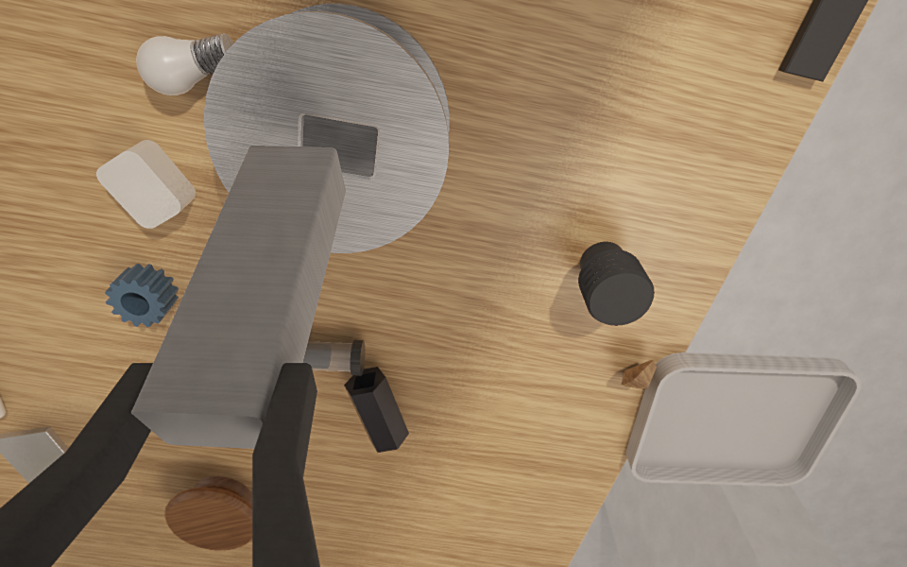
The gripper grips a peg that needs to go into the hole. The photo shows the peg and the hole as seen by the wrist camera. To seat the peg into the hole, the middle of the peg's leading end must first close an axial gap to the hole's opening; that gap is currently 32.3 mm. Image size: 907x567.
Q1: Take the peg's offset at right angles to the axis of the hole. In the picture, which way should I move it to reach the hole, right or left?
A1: right

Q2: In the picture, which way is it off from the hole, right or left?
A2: left
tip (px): (299, 170)
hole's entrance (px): (338, 147)
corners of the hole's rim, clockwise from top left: (301, 114), (378, 128), (373, 178), (299, 166)
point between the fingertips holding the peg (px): (225, 379)
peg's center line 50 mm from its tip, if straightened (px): (253, 234)
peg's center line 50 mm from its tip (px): (260, 283)

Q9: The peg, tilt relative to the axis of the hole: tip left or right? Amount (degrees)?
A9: right, 3°
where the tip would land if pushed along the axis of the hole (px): (319, 143)
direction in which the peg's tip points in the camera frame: [0.05, -0.79, 0.61]

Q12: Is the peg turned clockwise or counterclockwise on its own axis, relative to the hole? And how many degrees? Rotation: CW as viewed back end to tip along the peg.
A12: counterclockwise, 10°

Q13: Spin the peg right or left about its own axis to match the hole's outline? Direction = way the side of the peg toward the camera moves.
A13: right

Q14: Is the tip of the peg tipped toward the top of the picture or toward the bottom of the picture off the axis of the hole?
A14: up
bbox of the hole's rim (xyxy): [299, 114, 378, 178]

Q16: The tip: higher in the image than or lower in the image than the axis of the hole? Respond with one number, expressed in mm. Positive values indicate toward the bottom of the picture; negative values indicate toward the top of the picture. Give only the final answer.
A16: -1.8

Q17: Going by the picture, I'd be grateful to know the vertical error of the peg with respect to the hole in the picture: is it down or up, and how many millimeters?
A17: Up, 1.8 mm
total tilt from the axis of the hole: 21°
